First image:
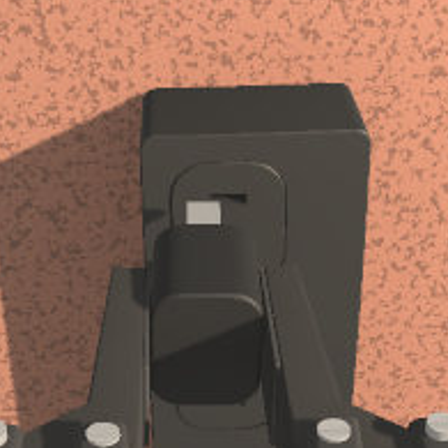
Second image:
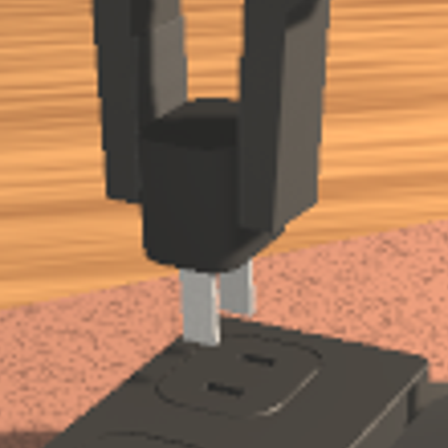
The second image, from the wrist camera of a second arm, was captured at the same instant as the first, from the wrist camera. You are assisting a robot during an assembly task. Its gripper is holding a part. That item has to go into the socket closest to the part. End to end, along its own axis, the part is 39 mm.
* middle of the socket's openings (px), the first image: (228, 226)
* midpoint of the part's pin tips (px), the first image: (202, 231)
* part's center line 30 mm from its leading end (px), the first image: (205, 323)
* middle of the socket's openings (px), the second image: (240, 374)
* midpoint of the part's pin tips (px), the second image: (219, 327)
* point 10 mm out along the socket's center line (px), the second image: (239, 323)
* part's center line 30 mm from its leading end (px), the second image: (211, 170)
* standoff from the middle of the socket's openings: 7 mm
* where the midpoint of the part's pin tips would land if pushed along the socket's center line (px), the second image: (220, 361)
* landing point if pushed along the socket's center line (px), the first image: (201, 215)
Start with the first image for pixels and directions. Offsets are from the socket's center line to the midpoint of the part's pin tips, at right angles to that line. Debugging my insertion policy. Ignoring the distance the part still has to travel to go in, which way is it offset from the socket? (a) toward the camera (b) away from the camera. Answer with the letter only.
a
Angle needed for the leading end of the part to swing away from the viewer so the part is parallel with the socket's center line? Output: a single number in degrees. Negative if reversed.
1
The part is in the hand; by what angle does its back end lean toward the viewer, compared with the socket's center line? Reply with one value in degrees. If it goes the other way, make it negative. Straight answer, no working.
-1
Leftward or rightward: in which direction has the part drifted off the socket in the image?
Leftward
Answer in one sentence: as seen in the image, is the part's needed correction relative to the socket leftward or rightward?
Its needed correction is rightward.
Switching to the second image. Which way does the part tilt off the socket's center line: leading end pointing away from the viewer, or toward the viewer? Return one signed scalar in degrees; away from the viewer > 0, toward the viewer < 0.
1
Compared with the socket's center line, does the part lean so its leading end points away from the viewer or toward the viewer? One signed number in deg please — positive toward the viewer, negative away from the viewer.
-1
